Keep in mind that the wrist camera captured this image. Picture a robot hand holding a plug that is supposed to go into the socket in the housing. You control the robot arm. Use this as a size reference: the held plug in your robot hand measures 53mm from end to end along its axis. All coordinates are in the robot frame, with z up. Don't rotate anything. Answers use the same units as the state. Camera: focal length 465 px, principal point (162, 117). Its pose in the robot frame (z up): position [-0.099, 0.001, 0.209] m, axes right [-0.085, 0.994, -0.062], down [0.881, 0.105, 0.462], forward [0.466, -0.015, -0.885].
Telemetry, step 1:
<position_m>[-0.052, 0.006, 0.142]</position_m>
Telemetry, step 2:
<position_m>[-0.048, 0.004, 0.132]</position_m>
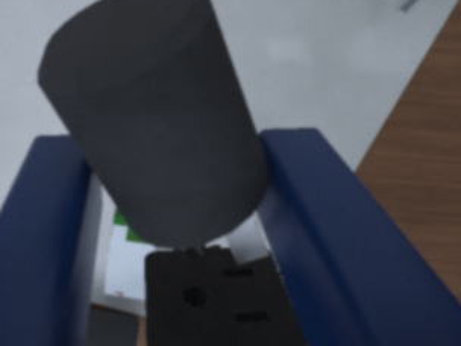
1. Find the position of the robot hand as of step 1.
[-0.052, 0.006, 0.142]

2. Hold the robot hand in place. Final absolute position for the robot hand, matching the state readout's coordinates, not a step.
[-0.048, 0.004, 0.132]

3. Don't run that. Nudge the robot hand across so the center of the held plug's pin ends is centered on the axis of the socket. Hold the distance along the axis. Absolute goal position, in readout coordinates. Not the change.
[-0.048, 0.005, 0.133]
